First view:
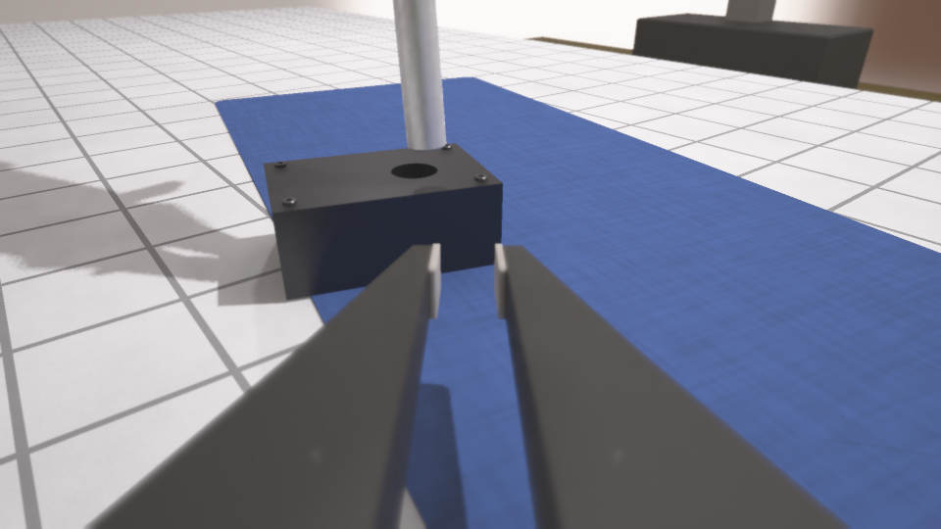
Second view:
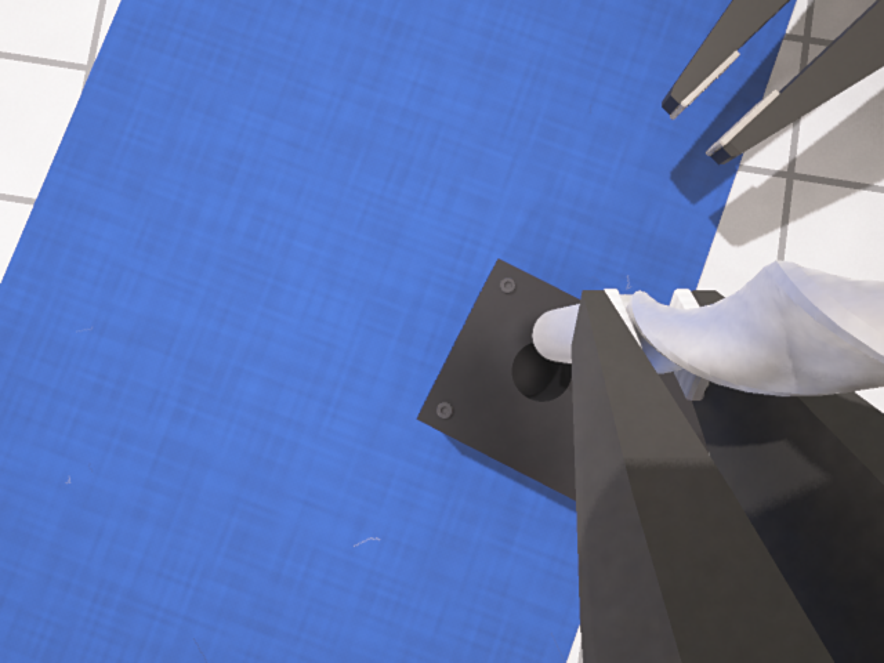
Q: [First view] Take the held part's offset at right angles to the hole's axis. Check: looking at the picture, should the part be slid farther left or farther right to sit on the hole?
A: Farther left
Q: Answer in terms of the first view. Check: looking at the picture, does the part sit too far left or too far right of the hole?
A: Too far right
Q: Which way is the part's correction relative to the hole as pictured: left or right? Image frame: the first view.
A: Left
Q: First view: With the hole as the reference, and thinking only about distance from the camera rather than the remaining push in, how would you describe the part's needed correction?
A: Further from the camera
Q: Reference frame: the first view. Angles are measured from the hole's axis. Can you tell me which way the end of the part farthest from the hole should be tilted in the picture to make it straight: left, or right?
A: Right
